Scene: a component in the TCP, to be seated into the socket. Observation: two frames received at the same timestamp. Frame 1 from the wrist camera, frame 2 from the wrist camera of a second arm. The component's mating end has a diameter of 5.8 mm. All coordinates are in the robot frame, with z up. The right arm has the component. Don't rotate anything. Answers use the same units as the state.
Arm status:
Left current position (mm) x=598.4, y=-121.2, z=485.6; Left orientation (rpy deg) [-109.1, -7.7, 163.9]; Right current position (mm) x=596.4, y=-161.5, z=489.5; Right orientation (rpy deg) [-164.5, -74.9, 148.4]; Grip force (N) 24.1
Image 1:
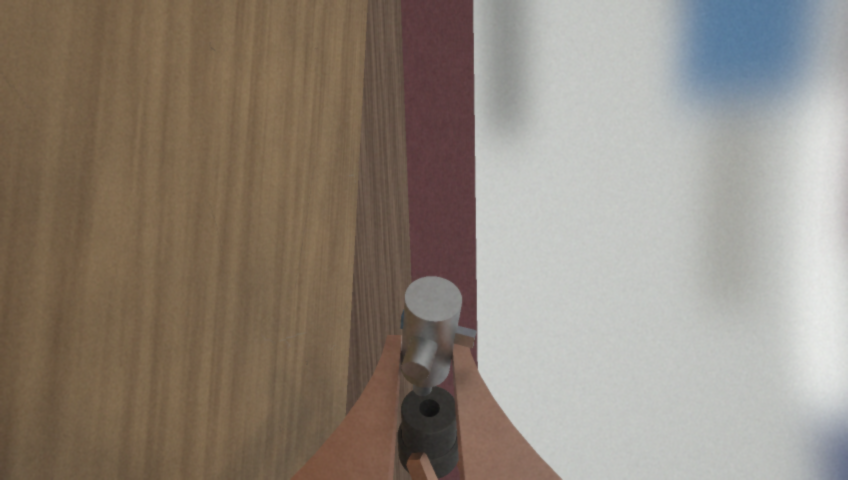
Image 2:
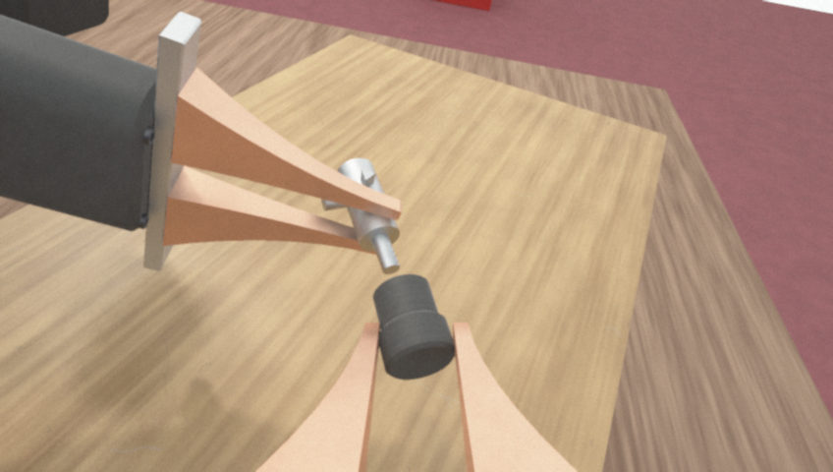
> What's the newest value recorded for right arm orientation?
[-164.5, -74.9, 148.4]
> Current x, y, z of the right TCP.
x=596.4, y=-161.5, z=489.5
